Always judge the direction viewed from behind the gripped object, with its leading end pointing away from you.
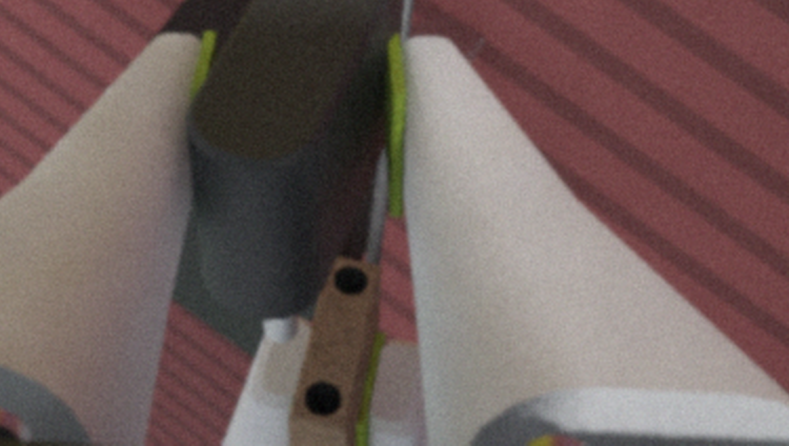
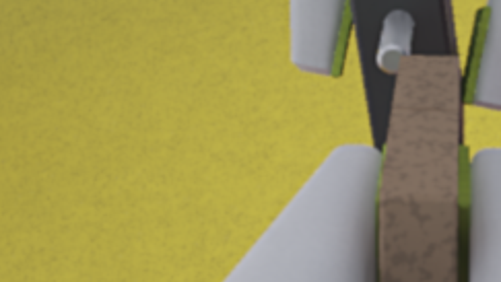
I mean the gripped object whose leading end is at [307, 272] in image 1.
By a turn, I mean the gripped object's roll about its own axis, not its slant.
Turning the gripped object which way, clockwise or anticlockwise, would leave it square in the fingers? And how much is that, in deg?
Anticlockwise, 19 degrees
